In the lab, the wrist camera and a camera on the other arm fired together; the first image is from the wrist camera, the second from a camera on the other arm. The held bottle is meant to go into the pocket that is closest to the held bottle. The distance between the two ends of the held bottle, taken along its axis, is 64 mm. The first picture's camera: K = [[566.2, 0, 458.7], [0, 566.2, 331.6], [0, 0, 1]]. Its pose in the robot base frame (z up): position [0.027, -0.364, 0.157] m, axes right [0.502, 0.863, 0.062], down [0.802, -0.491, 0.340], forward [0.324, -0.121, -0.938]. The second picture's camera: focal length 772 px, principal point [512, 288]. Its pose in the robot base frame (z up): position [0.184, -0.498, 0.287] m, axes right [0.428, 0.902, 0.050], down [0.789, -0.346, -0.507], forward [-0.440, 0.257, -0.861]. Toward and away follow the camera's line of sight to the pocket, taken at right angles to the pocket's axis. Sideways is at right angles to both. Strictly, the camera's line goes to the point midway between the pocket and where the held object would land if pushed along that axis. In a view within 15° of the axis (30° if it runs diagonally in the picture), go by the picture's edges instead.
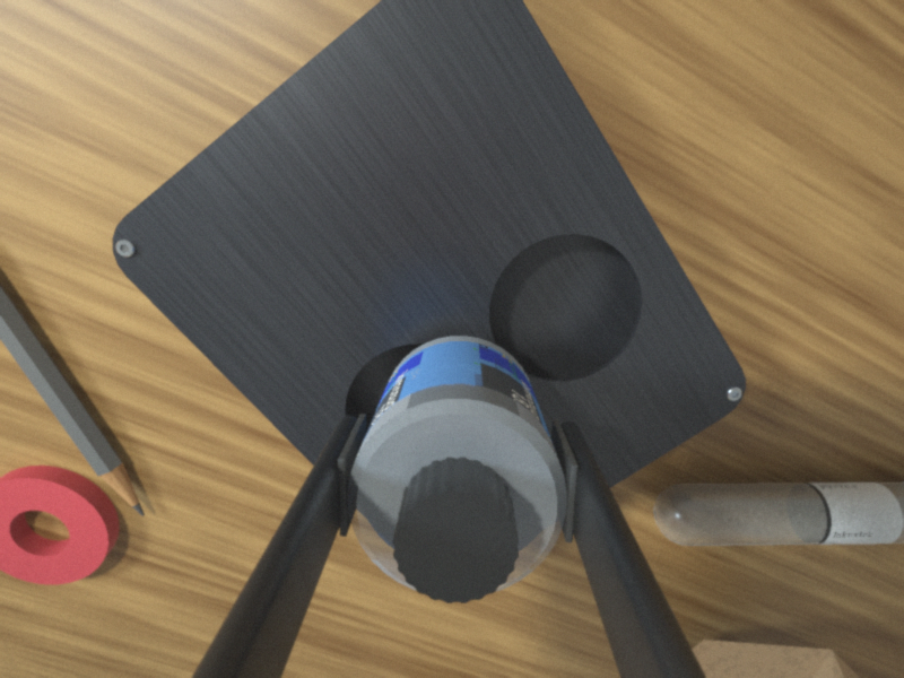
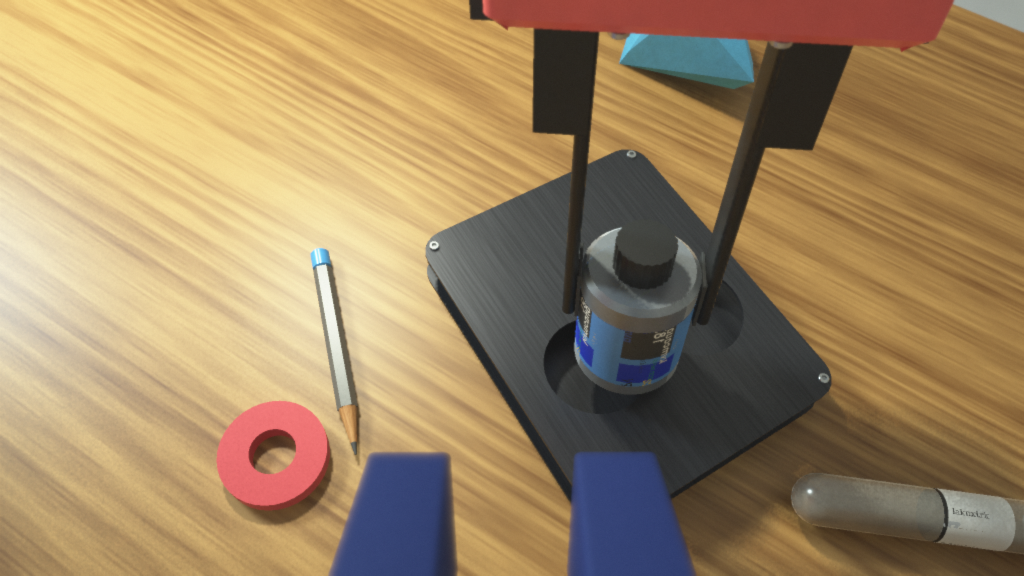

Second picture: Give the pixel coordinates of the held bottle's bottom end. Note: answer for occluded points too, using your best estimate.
[625, 352]
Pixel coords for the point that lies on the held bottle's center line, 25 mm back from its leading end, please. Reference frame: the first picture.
[458, 445]
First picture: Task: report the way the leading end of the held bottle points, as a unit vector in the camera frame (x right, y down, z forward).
[0.01, -0.22, 0.98]
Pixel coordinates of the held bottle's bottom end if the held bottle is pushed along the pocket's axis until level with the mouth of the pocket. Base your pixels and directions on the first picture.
[458, 398]
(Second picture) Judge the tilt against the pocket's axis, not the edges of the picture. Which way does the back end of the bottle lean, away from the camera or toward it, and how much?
Away from the camera, 5.7 degrees.
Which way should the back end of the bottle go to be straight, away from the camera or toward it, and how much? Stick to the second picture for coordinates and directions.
Toward the camera, 5.7 degrees.
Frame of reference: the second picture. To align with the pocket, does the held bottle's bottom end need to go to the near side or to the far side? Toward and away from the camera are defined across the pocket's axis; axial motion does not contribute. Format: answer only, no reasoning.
near side
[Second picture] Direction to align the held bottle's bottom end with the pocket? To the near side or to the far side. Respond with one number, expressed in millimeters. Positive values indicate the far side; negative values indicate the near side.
-7.0
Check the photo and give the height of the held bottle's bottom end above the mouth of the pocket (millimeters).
4.9
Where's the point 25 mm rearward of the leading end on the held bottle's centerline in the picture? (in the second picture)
[633, 313]
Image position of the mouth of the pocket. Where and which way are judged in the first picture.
[419, 412]
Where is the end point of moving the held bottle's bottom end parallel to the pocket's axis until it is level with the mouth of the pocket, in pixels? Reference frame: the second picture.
[623, 357]
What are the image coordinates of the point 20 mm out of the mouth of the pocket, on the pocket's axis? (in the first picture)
[419, 451]
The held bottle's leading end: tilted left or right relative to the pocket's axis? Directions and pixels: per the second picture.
right
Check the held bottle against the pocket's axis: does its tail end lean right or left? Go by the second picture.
left
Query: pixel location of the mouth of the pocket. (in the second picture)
[595, 364]
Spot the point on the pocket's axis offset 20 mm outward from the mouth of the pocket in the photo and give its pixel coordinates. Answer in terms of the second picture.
[603, 341]
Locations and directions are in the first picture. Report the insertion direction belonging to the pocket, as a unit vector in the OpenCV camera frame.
[-0.06, -0.34, 0.94]
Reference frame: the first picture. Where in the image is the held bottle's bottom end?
[459, 406]
